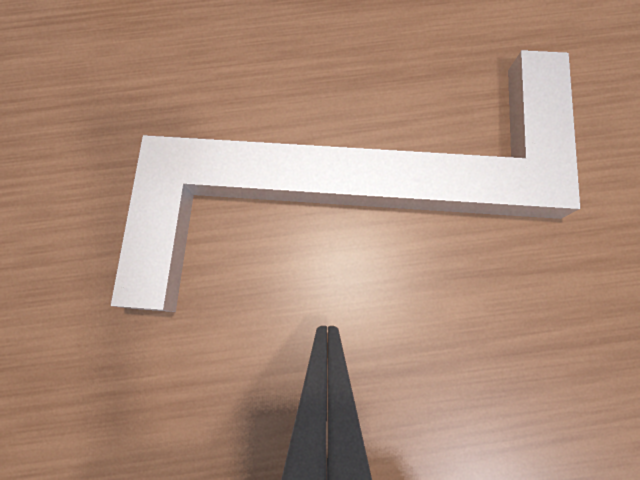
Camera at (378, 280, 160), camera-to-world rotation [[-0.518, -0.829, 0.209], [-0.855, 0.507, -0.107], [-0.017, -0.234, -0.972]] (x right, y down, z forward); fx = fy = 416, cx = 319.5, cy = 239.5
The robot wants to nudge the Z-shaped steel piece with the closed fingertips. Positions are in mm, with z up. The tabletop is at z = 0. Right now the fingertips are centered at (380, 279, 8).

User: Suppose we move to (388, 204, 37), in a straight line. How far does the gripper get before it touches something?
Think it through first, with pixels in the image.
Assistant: Path of the gripper's tip: (327, 331) to (521, 182)
Height above the table: 8 mm to 37 mm
Nothing is in the way.
Answer: All the way
